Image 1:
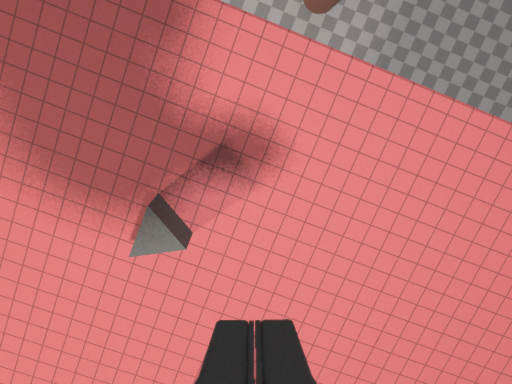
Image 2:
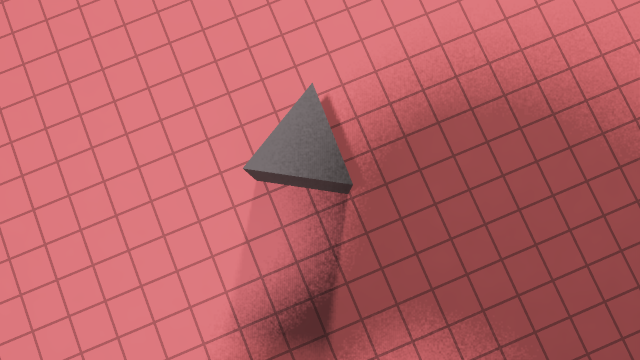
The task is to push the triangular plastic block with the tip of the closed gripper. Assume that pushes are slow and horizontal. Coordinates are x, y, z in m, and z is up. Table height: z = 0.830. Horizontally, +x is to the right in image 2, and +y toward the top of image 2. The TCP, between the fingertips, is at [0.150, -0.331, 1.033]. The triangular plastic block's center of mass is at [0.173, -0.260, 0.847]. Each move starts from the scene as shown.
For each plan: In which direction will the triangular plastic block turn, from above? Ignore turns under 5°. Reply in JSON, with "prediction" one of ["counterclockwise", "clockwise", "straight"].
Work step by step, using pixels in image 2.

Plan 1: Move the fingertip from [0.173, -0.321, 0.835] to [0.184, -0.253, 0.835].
Center of mass: [304, 153]
Path: [307, 313] to [332, 143]
Looking along the push, its line passes 0.010 m right of the center of mass.
Pushing on the right turns it counterclockwise.
Answer: {"prediction": "counterclockwise"}

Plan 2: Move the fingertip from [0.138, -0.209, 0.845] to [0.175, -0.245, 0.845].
Center of mass: [304, 153]
Path: [219, 30] to [311, 117]
Looking along the push, its line passes 0.012 m left of the center of mass.
Pushing on the left turns it clockwise.
Answer: {"prediction": "clockwise"}

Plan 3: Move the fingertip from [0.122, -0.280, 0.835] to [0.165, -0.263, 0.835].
Center of mass: [304, 153]
Path: [178, 207] to [287, 166]
The line of the push goes through the center of mass.
That leaves almost no lever to turn it.
Answer: {"prediction": "straight"}
